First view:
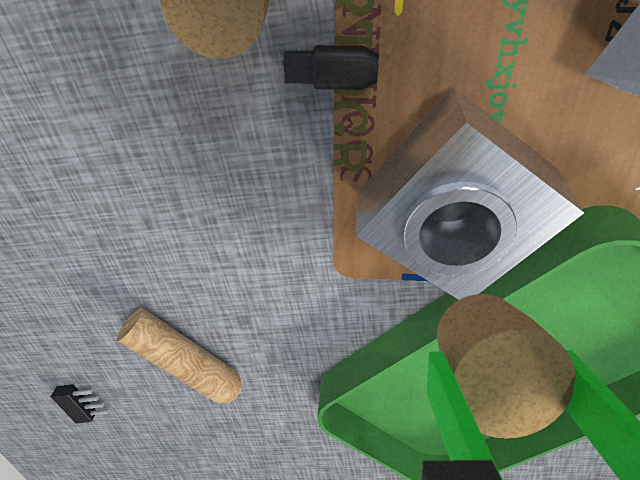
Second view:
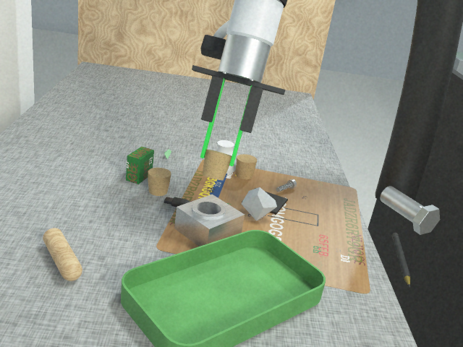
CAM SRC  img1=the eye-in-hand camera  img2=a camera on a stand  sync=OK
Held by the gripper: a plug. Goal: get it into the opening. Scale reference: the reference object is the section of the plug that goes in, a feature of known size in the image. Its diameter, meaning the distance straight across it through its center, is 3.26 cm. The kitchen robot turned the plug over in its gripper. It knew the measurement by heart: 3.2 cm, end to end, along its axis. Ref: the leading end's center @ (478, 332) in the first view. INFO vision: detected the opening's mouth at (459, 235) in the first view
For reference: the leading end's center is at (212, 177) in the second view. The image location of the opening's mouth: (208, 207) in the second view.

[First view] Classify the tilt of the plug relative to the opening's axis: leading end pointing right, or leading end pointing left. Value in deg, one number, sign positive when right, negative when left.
-11
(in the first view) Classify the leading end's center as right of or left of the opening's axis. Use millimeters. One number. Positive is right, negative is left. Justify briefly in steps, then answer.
Leading end at (478, 332), opening at (459, 235)
Gap along the axis ≈ 48.4 mm
Pushed straight in, it lands at (458, 244)
Its miss has a component of 3.0 px left
Scale that way ≈ 2.52 px/mm
Offset = 3.0 / 2.52 = 1.2 mm
=> -1.2
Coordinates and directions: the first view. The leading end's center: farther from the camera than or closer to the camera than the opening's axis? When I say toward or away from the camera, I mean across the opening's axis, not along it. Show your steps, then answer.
The first view: leading end at (478, 332), opening at (459, 235)
The second view: leading end at (212, 177), opening at (208, 207)
Let g be the gap along the axis, d the offset away from the first view's camera, and s the offset to the right in the first view
s ≈ -1.2 mm
In the first view it looks 33.4 mm out along the axis: 0.62 g + 0.79 d = 33.4
In the second view it looks 39.6 mm out along the axis: 0.86 g - 0.49 d + 0.1 s = 39.6
Solving: g = 48.6 mm, d = 4.2 mm
=> Farther
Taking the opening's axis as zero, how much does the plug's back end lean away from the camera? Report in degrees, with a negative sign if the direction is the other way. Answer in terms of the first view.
-18
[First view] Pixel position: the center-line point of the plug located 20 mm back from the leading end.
(498, 362)
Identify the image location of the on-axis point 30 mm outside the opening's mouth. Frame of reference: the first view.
(471, 285)
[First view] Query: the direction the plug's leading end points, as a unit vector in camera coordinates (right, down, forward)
[0.00, -0.29, 0.96]
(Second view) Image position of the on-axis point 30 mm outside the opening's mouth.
(211, 188)
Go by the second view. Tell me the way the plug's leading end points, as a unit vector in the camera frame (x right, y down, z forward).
[-0.26, 0.96, 0.10]
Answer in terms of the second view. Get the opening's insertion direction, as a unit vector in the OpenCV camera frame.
[-0.14, 0.89, 0.44]
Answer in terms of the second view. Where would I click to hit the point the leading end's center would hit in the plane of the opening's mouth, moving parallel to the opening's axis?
(208, 209)
